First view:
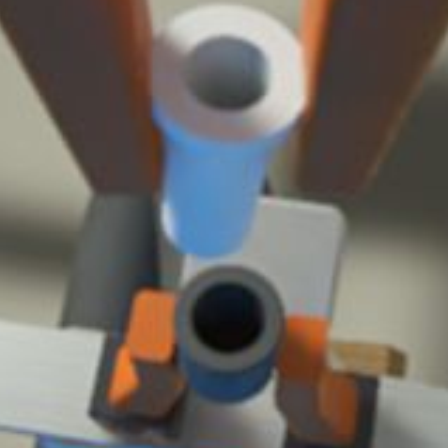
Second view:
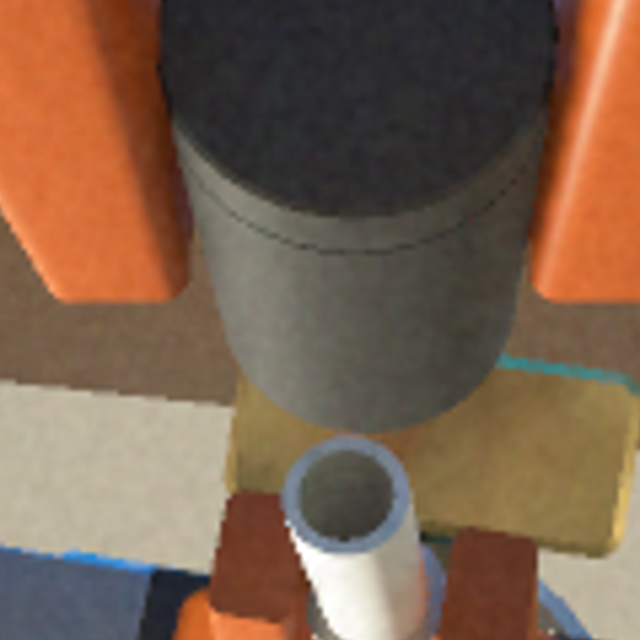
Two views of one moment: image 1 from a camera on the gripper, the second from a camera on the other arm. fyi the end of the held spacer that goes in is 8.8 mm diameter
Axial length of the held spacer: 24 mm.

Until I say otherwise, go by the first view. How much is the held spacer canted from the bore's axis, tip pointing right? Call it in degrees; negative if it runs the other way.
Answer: -5.2

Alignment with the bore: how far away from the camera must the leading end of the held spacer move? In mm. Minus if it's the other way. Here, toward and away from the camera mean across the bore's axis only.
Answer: -2

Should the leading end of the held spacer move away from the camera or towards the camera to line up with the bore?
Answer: towards

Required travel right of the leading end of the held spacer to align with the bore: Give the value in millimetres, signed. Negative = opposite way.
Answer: 2

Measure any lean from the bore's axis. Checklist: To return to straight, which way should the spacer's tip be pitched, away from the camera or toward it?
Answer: The tip should be pitched 3.4° away from the camera.

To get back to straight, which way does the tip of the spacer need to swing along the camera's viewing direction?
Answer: Away from the camera
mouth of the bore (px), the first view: [228, 317]
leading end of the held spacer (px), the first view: [208, 218]
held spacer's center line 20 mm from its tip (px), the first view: [223, 106]
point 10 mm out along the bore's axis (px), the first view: [227, 295]
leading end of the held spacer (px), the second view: [345, 495]
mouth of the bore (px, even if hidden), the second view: [367, 295]
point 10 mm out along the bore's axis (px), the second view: [371, 367]
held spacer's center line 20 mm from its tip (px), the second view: [372, 587]
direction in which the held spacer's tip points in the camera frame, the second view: [-0.10, -0.37, -0.92]
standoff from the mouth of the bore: 30 mm
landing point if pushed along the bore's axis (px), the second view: [327, 320]
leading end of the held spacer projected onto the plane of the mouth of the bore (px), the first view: [214, 305]
